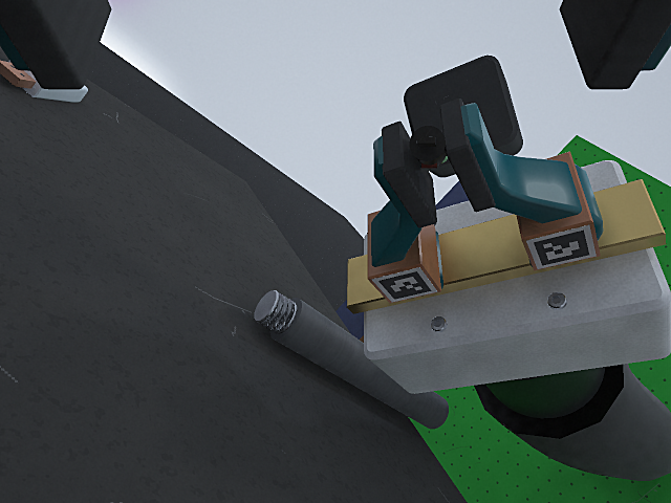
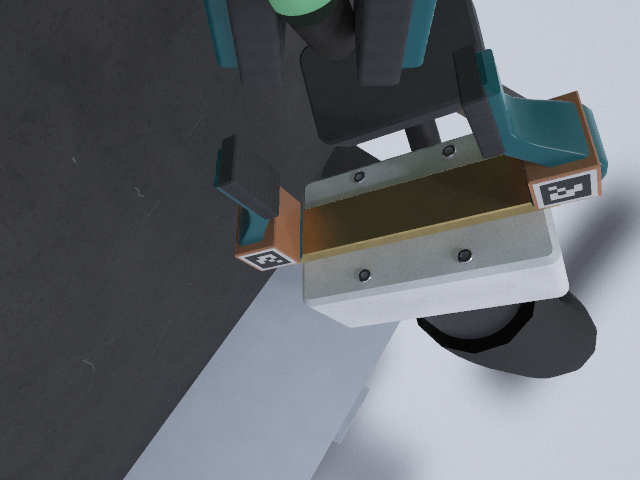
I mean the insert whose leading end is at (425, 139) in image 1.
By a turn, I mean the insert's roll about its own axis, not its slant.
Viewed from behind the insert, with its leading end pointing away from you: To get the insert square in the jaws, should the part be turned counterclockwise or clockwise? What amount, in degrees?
clockwise, 17.9°
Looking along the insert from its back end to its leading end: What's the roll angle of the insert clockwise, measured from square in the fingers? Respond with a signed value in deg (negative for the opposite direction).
-17.9
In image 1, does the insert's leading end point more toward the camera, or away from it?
toward
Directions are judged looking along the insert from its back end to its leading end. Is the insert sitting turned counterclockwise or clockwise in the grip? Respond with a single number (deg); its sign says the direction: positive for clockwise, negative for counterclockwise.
-17.9
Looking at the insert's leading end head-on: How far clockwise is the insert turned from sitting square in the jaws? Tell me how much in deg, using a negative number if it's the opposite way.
17.9
